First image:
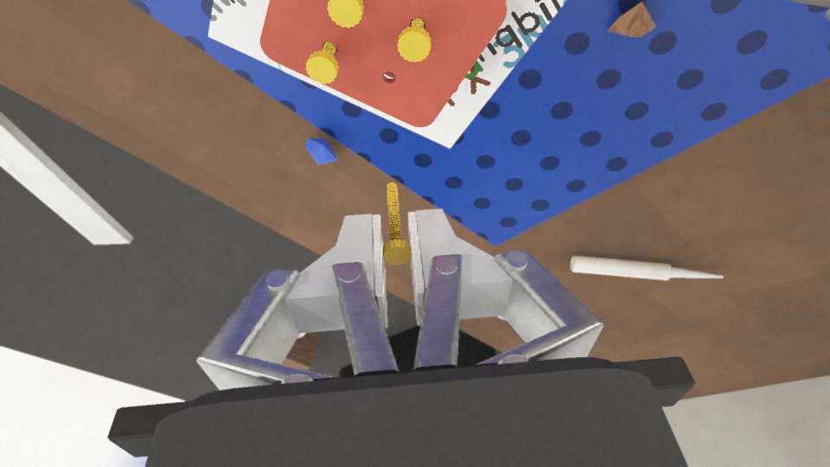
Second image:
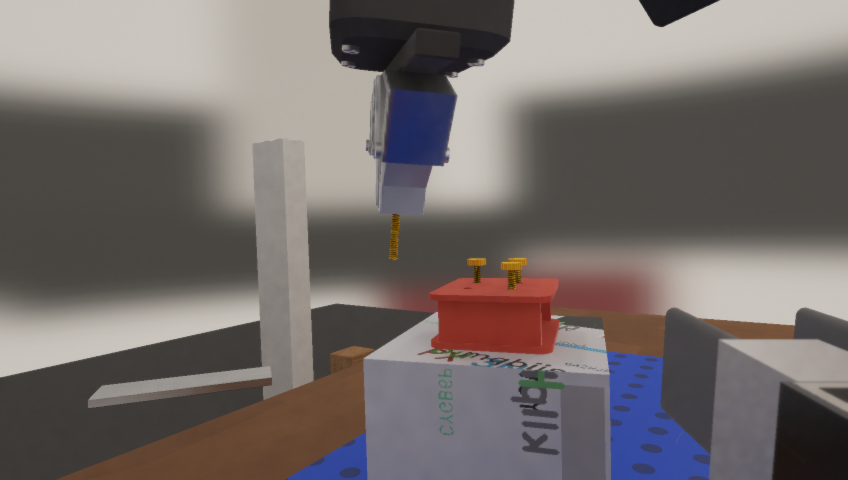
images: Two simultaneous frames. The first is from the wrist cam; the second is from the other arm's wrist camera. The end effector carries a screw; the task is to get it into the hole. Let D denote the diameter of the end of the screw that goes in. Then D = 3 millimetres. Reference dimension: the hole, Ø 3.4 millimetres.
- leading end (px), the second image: (393, 258)
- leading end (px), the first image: (391, 185)
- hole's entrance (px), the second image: (467, 288)
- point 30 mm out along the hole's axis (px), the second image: (465, 205)
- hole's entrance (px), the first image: (389, 77)
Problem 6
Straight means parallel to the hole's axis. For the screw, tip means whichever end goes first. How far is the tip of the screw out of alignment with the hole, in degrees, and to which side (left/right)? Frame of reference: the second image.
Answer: 6 degrees, left
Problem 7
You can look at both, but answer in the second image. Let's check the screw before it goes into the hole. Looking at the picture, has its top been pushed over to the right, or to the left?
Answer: Right
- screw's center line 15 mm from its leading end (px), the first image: (394, 224)
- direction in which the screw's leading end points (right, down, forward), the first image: [-0.09, -0.74, 0.67]
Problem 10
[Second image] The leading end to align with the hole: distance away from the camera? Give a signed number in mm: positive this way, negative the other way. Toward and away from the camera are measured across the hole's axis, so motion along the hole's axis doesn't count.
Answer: 5
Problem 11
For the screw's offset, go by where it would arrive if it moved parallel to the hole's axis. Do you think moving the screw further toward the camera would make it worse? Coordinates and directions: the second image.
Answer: Yes
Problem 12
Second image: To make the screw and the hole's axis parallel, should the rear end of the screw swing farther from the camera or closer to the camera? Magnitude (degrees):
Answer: 10 degrees farther
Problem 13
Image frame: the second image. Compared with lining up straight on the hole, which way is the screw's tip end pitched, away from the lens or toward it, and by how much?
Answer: Away from the lens, 10°
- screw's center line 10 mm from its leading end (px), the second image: (395, 230)
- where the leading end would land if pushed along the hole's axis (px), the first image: (396, 156)
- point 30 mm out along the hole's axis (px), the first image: (370, 160)
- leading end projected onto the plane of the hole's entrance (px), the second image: (394, 292)
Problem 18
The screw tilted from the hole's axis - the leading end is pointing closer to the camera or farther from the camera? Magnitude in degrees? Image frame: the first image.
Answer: 6 degrees farther
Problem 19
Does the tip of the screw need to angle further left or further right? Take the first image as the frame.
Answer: Further right
